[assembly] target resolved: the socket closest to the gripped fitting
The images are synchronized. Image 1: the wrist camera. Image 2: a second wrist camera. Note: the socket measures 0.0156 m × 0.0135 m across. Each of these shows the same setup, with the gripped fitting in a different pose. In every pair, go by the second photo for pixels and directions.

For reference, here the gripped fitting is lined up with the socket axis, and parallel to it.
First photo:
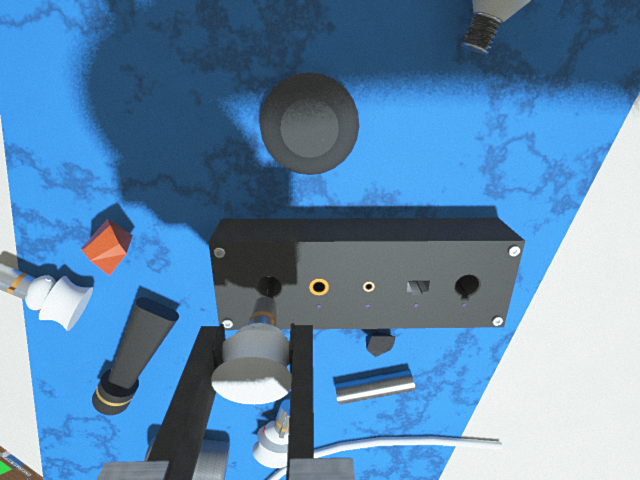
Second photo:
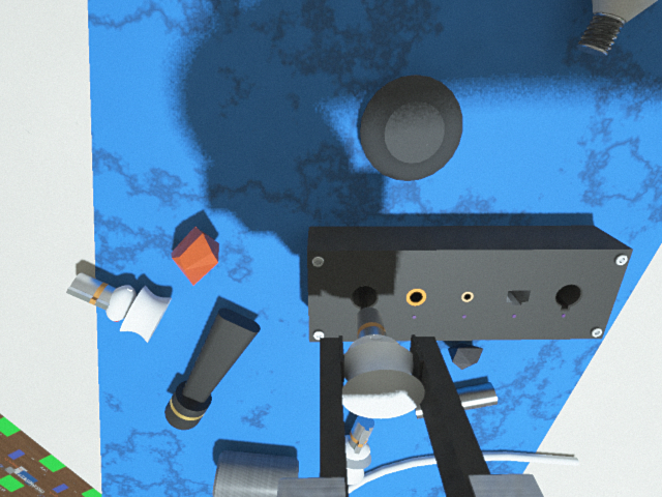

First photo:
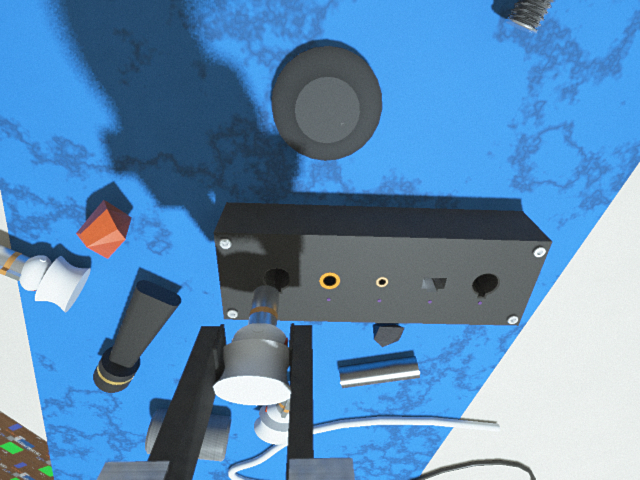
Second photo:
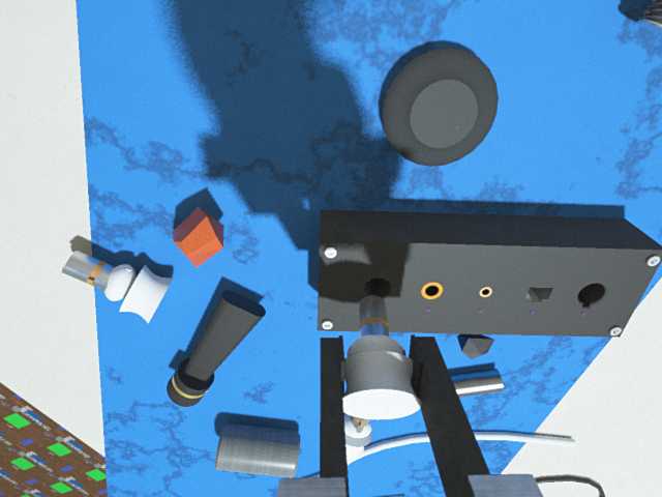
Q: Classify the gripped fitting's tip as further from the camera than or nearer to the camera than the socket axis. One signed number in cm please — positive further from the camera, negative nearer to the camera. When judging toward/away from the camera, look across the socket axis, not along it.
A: -0.09
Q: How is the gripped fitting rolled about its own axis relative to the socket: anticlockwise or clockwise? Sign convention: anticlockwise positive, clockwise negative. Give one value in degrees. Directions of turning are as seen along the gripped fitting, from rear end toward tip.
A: 2
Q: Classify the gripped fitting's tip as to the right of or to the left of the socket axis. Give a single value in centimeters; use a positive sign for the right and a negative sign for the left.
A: -0.40
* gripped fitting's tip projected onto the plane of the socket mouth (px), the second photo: (369, 289)
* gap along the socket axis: 1.17 cm

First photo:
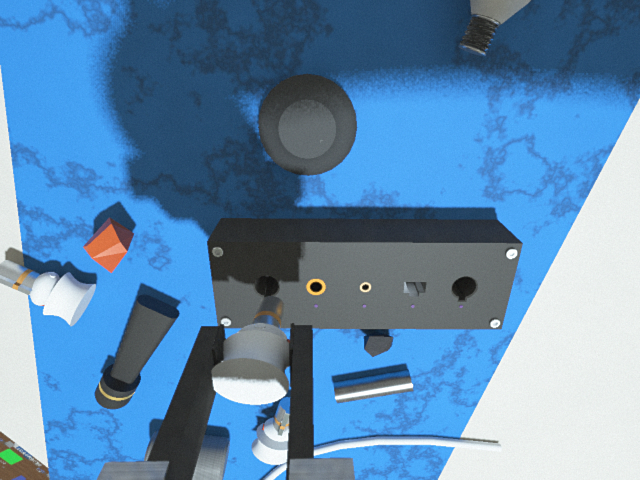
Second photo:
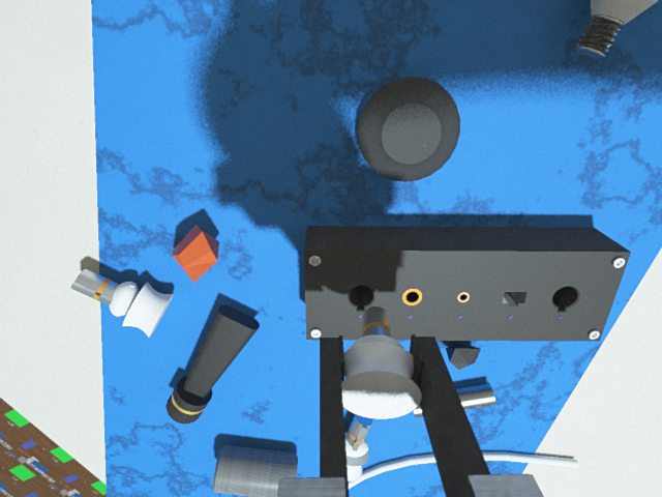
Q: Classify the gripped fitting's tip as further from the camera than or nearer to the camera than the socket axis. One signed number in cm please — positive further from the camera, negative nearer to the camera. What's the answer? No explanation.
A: -0.08
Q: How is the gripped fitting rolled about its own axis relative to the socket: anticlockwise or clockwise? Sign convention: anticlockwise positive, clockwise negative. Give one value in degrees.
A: 0
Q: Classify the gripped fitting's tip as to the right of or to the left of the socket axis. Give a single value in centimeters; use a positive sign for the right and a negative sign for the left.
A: 0.58
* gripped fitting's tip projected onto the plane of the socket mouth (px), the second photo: (371, 294)
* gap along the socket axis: 2.11 cm
